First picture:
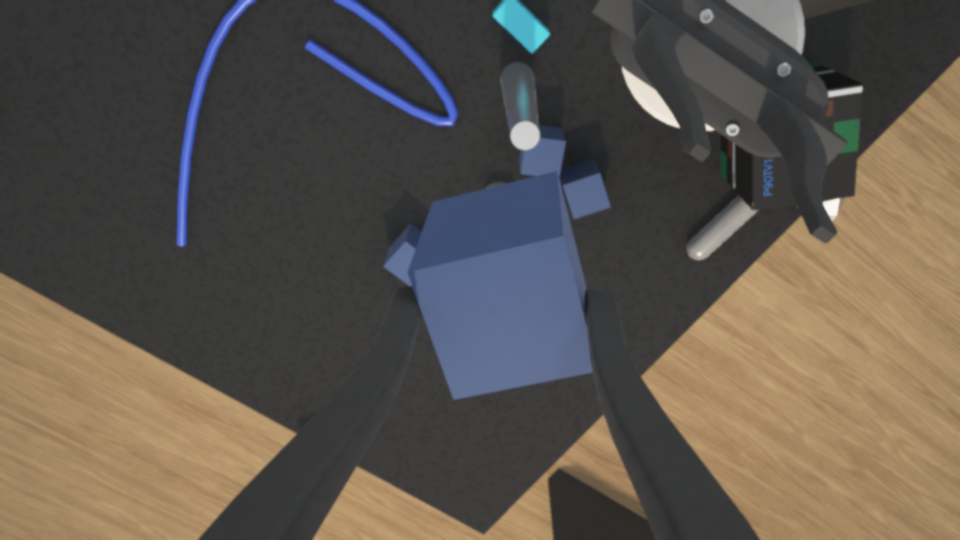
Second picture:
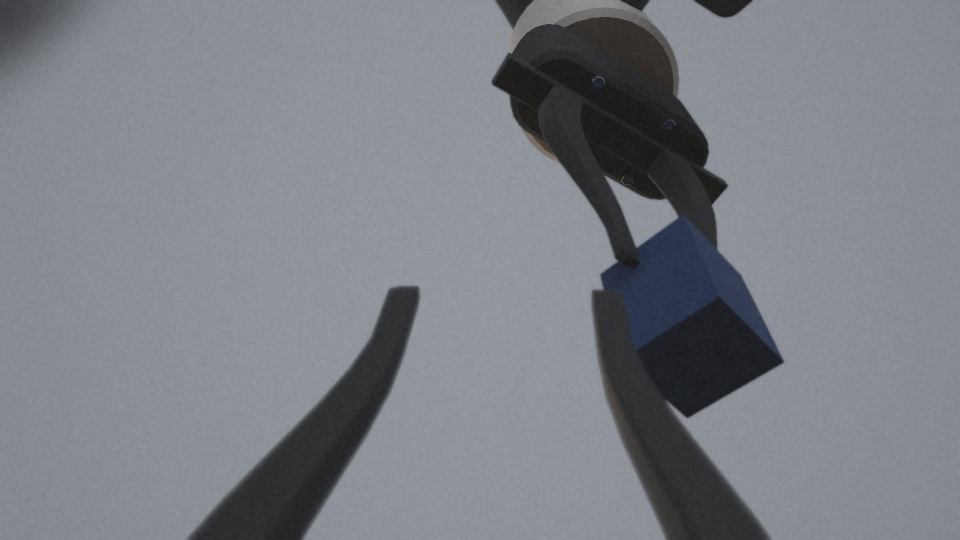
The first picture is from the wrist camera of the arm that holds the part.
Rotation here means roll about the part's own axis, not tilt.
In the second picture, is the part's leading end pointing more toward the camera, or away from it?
Toward
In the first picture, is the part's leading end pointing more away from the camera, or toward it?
Away
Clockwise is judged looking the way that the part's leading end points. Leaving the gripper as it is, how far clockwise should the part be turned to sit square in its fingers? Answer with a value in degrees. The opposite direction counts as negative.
+15
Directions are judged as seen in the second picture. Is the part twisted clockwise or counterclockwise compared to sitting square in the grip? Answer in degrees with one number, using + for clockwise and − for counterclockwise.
+15
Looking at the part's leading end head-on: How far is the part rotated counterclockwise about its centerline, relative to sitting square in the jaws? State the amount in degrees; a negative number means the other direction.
-15
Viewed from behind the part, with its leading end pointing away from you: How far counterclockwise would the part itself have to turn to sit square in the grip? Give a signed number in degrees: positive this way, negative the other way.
-15
